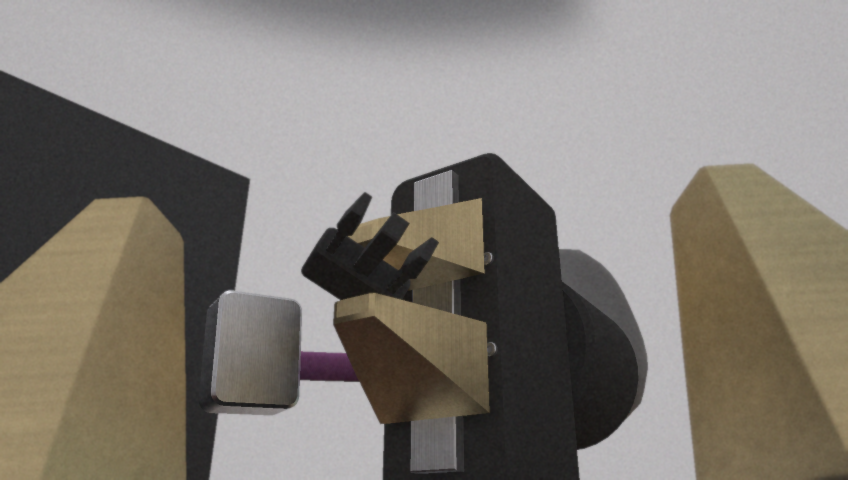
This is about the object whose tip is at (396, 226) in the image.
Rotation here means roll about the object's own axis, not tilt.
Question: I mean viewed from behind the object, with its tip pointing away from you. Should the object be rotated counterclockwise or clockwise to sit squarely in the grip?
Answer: Clockwise
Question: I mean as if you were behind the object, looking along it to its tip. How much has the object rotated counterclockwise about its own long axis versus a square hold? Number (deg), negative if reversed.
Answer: 27.0
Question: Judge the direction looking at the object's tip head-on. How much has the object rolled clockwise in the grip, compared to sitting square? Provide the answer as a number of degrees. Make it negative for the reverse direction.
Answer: 27.0
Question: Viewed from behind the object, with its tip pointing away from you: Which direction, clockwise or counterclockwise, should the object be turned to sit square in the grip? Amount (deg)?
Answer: 27.0° clockwise
